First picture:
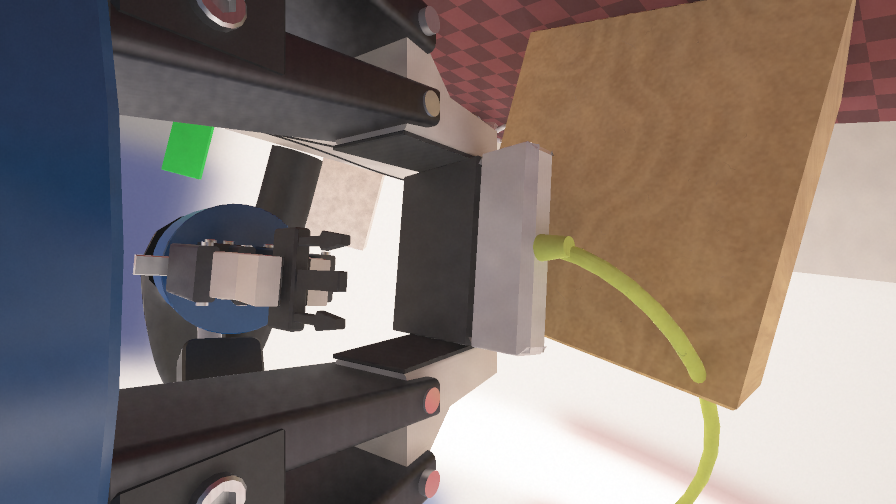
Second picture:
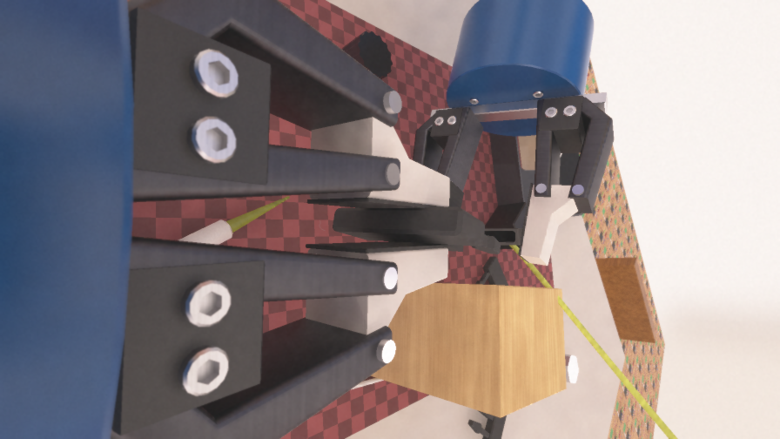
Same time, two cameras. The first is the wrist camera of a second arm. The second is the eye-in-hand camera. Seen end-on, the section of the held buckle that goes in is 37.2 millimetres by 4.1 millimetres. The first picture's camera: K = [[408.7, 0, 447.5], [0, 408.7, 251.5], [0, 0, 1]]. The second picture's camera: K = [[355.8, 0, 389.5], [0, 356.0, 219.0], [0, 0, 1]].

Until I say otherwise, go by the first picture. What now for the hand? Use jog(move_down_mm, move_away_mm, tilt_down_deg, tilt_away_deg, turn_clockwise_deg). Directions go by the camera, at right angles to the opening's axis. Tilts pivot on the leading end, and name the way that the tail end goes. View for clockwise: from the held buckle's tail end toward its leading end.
jog(-8.8, -2.4, 1, 11, -2)
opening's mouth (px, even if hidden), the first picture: (409, 253)
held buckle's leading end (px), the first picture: (343, 281)
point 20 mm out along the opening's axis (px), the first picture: (371, 255)
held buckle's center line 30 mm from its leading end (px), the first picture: (296, 278)
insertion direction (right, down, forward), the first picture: [0.65, -0.03, -0.76]
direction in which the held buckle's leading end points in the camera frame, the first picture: [0.78, -0.01, -0.62]
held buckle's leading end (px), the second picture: (454, 245)
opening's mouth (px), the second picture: (474, 236)
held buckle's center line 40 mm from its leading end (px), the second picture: (396, 222)
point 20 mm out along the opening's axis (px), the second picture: (458, 236)
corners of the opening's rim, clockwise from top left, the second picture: (438, 231), (515, 230), (515, 242), (438, 241)
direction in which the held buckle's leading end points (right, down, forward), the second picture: [0.54, 0.22, 0.81]
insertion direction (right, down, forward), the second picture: [0.56, 0.03, 0.83]
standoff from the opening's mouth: 43.5 mm
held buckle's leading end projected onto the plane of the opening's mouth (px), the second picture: (492, 243)
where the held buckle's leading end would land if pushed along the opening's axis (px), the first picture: (416, 285)

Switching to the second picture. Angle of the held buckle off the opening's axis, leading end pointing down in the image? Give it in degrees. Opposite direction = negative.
+11

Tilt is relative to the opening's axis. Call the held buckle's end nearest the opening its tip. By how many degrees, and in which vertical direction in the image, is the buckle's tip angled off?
11° down
